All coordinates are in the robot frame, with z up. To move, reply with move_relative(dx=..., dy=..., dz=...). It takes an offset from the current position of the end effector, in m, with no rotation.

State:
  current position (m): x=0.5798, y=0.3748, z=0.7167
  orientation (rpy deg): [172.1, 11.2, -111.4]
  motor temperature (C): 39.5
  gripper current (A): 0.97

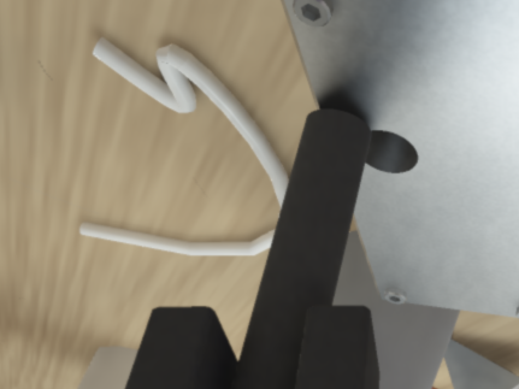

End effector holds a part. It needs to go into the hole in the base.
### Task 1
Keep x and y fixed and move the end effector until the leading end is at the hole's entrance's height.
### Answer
move_relative(dx=0.0000, dy=0.0000, dz=-0.0012)
